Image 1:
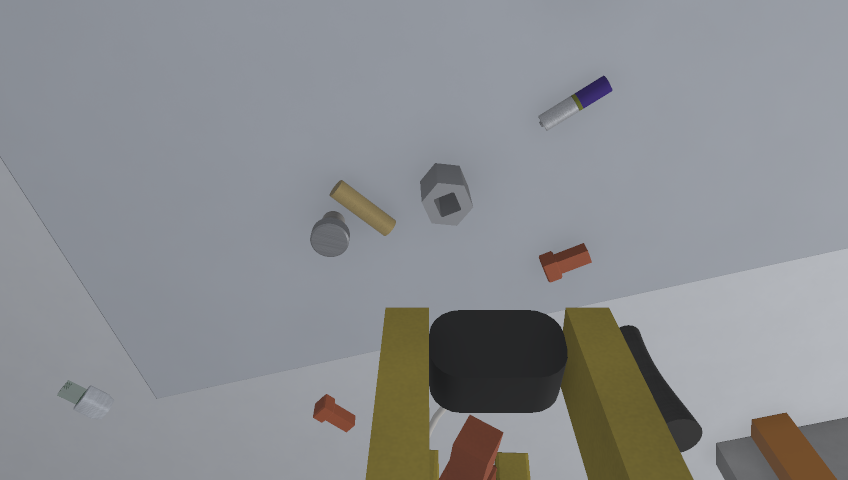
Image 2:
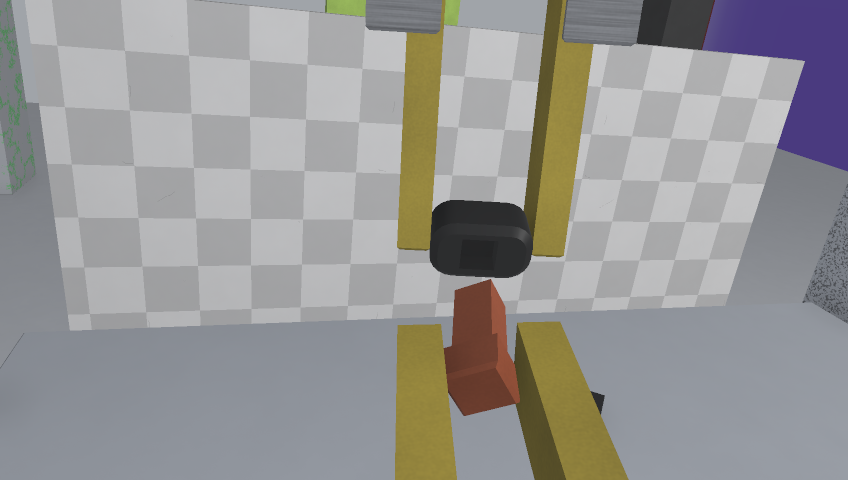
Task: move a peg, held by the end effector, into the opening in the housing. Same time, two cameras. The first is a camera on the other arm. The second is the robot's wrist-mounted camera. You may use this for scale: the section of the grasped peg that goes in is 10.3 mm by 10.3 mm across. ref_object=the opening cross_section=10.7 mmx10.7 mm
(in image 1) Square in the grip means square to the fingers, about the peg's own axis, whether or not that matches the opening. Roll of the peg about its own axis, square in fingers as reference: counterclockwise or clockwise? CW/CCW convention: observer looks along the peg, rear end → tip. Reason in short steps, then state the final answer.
Across its tip, its midline runs from [461, 429] to [495, 447]
Square in the fingers, that would run from [459, 436] to [497, 439]
So it's rolled about 26° counterclockwise
Final answer: Counterclockwise
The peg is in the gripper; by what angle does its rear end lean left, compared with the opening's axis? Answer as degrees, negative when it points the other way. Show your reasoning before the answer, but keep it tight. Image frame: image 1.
Tip at [478, 438]
20 mm back along its center line: [469, 472]
If it were straight, that would be at [474, 474]
The difference has a component of 5.3 px left
At about 3.48 px/mm, that's 5.3 / 3.48 = 1.5 mm
Its rear end leans asin(1.5 / 20) = 4° that way, so its tip points right
Final answer: 4
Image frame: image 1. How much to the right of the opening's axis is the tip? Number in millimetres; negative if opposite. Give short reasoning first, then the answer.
Tip at [478, 438], opening at [488, 384]
Gap along the axis ≈ 22.2 mm
Pushed straight in, it lands at [483, 389]
Its miss has a component of 4.4 px left
Scale that way ≈ 4.14 px/mm
Offset = 4.4 / 4.14 = 1.1 mm
Final answer: -1.1
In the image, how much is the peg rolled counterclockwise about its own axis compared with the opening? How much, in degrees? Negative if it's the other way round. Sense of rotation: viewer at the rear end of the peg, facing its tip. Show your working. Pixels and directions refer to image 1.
Across its tip, its midline runs from [461, 429] to [495, 447]
Matched to the opening, that would run from [459, 437] to [497, 438]
So it's rolled about 29° counterclockwise
Final answer: 29
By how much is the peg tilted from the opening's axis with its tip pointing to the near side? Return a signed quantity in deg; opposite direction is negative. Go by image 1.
1
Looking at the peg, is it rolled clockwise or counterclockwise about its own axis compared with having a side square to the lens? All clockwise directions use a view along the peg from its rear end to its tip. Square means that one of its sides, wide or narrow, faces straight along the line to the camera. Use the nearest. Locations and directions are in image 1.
Counterclockwise
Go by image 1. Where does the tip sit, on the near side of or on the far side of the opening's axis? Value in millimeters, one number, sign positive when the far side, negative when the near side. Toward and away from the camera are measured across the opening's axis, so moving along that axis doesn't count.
-1.8
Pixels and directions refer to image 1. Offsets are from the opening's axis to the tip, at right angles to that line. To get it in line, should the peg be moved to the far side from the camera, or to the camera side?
To the far side from the camera, 1.8 mm.
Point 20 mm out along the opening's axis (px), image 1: [483, 428]
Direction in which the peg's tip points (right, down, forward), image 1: [0.07, -0.73, -0.68]
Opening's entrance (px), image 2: [478, 255]
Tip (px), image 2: [480, 298]
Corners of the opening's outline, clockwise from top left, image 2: [462, 239], [498, 241], [494, 270], [459, 268]
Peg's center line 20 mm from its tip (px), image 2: [480, 353]
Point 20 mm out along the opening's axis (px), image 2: [483, 297]
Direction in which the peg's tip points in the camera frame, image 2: [0.07, -0.57, 0.82]
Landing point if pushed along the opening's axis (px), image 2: [474, 250]
